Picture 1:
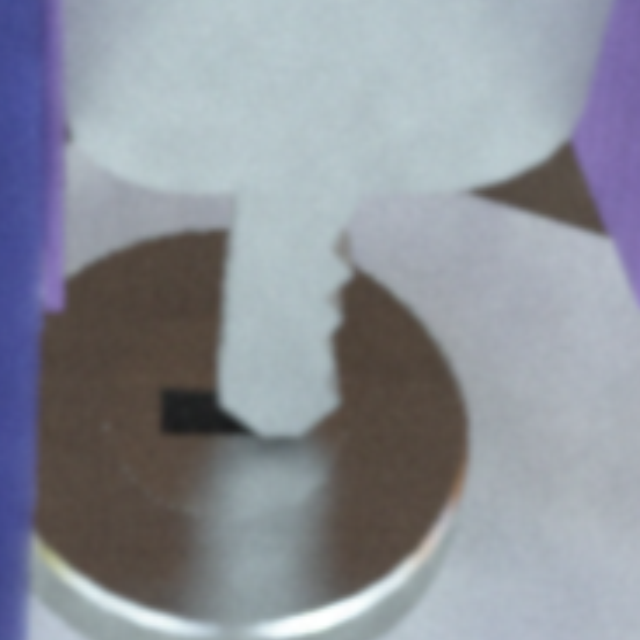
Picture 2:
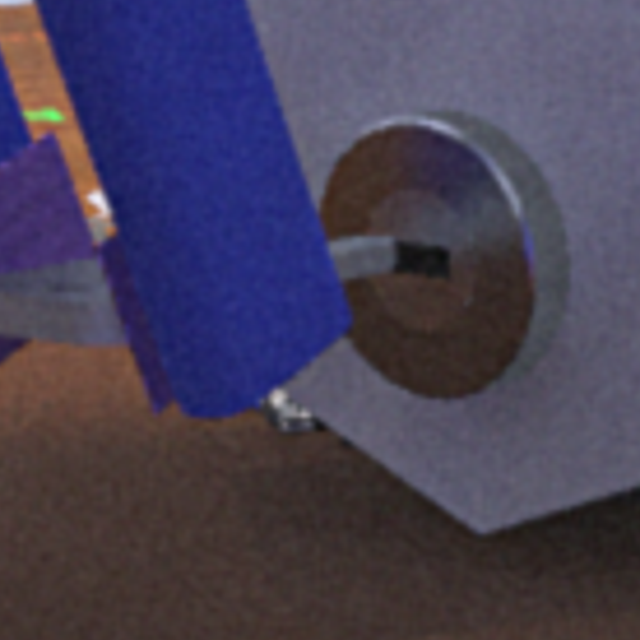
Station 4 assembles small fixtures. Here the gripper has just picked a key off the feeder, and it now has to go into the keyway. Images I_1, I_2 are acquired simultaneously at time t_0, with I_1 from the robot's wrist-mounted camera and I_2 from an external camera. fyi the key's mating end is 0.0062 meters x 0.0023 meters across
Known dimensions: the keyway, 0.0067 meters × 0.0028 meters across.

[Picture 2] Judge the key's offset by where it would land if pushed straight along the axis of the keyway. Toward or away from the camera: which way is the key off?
Away from the camera
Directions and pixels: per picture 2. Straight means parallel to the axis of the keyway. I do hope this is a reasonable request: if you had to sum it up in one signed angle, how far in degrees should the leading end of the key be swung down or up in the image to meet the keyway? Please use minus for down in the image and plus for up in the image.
+2°
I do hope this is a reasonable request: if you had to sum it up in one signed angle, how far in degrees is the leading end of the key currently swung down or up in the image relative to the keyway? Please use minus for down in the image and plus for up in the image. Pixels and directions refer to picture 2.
-2°
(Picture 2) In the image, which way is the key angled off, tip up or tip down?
Tip down
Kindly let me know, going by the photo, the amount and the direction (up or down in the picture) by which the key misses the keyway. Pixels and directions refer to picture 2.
Up, 1 mm
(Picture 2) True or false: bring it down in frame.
True
